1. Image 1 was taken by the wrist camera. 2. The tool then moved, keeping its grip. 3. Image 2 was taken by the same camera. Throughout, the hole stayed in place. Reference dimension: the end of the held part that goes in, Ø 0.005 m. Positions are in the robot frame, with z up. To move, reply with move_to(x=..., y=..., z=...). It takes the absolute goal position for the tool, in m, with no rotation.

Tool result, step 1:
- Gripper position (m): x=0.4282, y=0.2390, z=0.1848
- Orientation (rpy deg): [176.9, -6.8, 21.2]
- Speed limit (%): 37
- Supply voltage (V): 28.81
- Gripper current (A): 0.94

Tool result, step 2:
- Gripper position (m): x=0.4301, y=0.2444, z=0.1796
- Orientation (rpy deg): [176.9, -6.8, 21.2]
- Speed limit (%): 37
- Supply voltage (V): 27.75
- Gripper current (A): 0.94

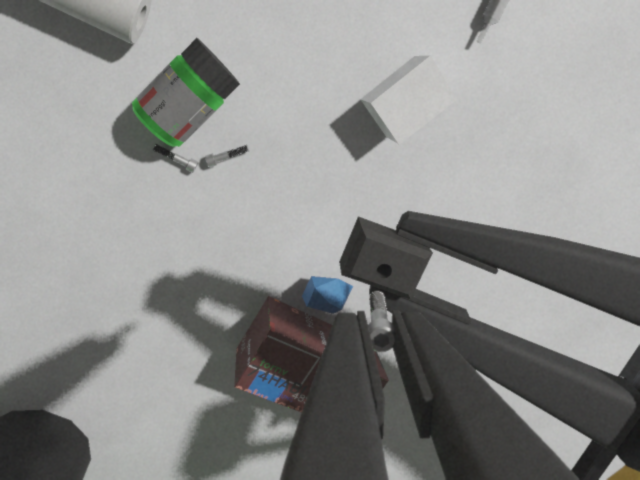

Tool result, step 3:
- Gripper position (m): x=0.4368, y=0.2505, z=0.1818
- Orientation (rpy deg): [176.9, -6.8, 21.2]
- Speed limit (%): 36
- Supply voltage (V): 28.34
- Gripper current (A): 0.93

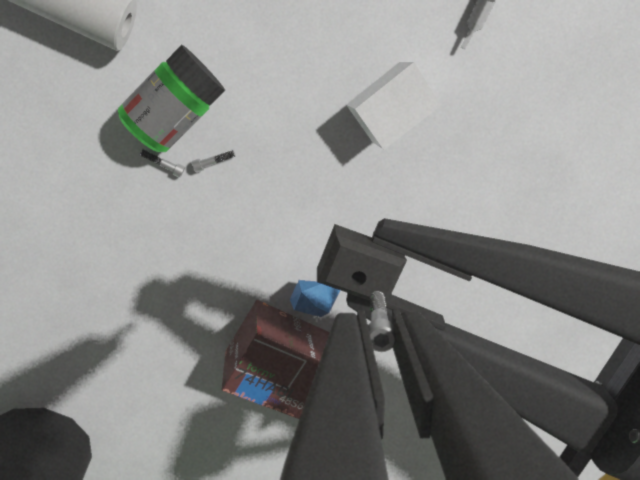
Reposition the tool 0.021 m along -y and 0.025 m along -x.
move_to(x=0.4118, y=0.2295, z=0.1818)
